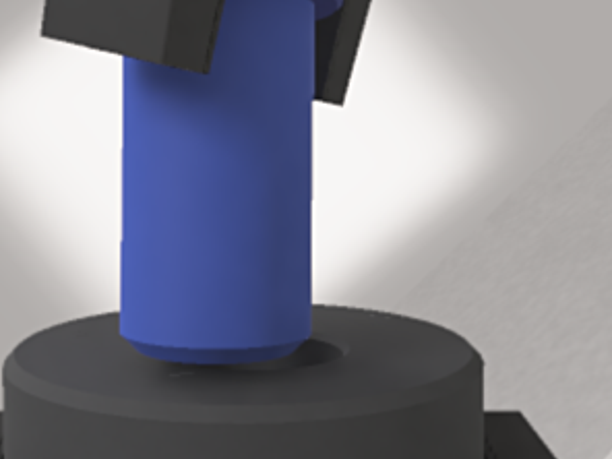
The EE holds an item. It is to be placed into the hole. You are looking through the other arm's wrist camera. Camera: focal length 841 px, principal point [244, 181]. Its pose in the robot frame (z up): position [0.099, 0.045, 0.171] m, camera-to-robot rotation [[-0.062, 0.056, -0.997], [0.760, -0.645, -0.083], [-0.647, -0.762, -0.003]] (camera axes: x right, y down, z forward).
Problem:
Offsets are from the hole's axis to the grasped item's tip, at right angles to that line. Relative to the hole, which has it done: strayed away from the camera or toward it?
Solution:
toward
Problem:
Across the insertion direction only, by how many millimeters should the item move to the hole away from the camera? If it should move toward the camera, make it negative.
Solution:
+10.3 mm
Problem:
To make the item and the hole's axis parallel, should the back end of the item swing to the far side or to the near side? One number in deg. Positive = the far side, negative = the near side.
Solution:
-2
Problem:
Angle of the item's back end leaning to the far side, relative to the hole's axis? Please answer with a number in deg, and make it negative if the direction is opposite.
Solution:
2
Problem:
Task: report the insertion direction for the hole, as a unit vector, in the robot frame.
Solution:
[0.03, -0.64, -0.77]
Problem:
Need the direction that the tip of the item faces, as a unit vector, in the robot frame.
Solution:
[0.06, -0.65, -0.76]
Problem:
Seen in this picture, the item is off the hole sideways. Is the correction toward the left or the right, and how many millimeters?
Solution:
Toward the right, 4.8 mm
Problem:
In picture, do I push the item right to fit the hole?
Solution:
Yes
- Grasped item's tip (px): [215, 347]
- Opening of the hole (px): [255, 346]
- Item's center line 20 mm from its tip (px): [217, 176]
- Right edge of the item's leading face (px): [293, 348]
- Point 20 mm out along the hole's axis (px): [254, 191]
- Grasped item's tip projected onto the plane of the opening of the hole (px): [215, 366]
